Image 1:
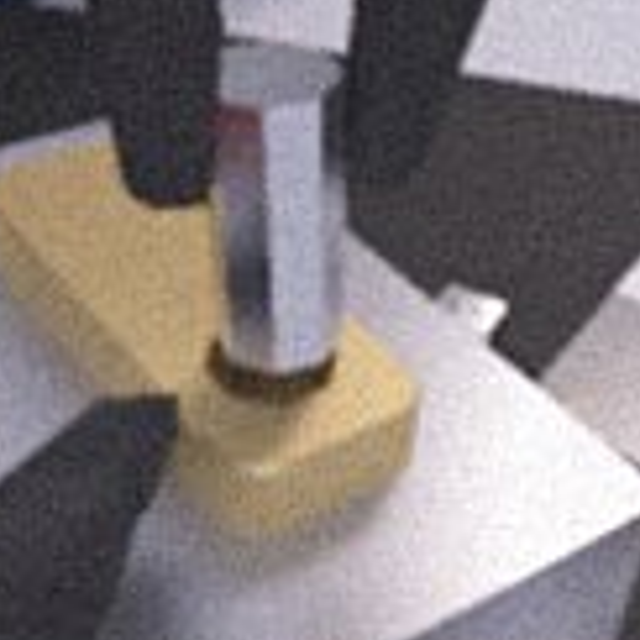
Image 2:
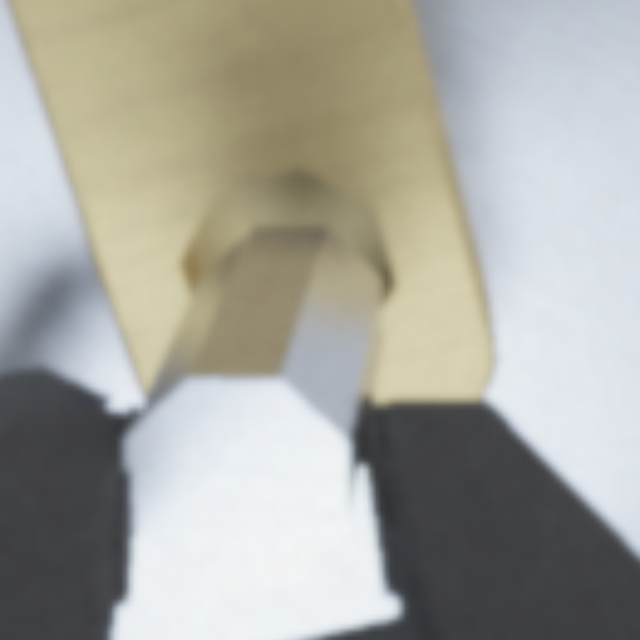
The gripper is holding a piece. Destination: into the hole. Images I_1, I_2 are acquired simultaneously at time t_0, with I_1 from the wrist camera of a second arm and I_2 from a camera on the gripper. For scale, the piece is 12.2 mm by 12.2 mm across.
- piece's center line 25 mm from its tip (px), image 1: [270, 116]
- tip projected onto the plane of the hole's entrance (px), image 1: [277, 367]
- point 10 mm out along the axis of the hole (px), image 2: [282, 325]
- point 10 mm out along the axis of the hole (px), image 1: [274, 285]
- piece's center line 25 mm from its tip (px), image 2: [246, 455]
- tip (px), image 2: [291, 315]
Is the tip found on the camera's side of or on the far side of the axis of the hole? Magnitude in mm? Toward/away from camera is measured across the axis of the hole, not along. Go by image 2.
far side, 1 mm
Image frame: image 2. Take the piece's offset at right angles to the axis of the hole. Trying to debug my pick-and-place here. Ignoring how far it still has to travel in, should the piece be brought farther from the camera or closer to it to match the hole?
Closer
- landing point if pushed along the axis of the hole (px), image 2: [293, 291]
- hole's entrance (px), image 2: [287, 274]
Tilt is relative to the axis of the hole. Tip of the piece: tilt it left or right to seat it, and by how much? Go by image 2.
Left by 4.2°
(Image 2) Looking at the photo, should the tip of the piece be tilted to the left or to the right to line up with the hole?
To the left.
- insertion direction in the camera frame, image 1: [-0.08, 0.72, 0.69]
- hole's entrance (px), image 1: [270, 360]
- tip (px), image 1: [279, 332]
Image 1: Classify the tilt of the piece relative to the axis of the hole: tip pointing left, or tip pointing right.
right
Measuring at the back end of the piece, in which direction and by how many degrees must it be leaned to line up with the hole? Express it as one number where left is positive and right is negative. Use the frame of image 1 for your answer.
-4.4°
